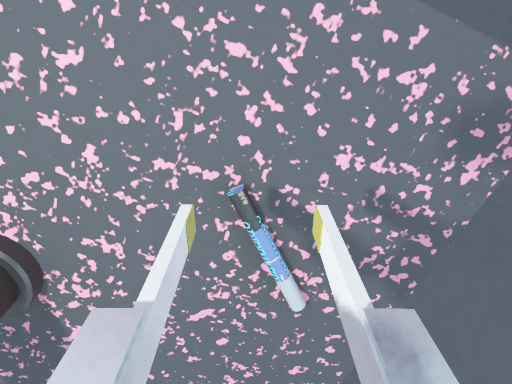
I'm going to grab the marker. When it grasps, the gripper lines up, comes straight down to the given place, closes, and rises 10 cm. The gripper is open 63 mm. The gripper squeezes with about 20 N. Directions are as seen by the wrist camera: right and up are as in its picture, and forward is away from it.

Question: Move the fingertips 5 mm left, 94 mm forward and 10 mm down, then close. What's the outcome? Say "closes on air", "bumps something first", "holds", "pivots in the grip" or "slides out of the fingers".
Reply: closes on air

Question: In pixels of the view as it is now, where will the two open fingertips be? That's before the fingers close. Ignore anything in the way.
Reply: (211, 221) and (287, 221)
